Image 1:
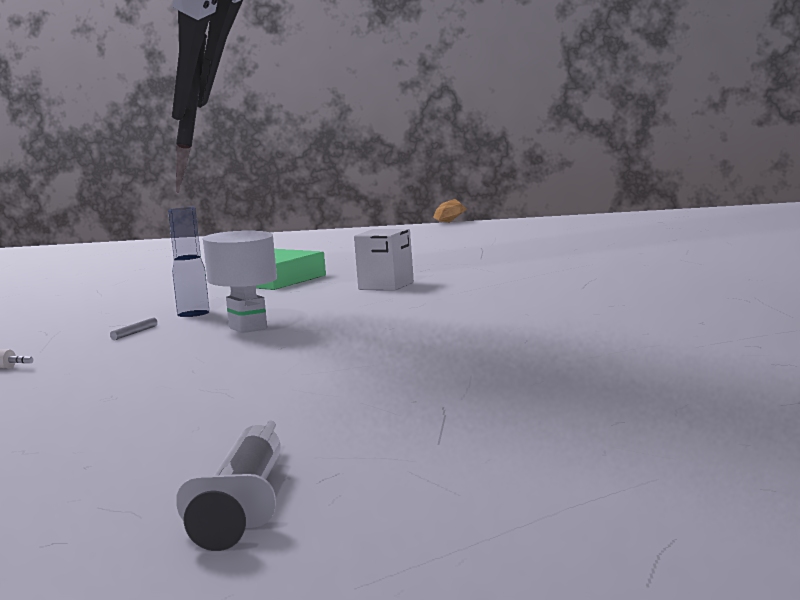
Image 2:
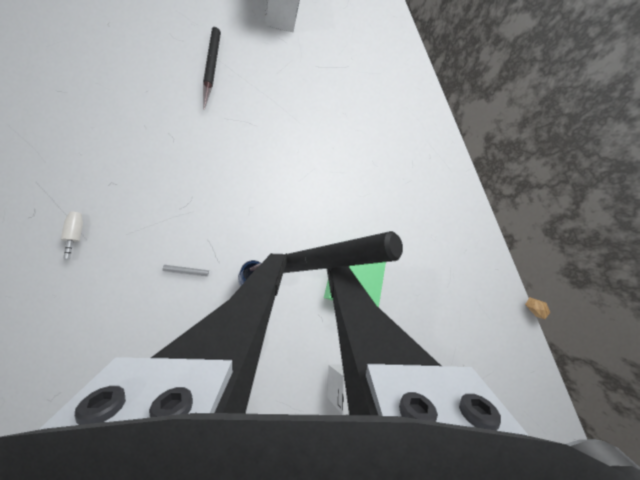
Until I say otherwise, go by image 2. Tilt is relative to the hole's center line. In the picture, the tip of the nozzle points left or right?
left
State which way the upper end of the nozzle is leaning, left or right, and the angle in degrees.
Right, 23 degrees
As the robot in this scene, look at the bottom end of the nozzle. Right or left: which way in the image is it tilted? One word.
left
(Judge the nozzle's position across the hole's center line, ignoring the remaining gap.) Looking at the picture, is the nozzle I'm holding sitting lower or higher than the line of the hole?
higher
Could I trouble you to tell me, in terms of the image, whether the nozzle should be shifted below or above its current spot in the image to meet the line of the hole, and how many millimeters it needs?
Below, 1 mm
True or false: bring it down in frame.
True
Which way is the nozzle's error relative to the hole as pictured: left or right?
Left
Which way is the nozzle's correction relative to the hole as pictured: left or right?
Right
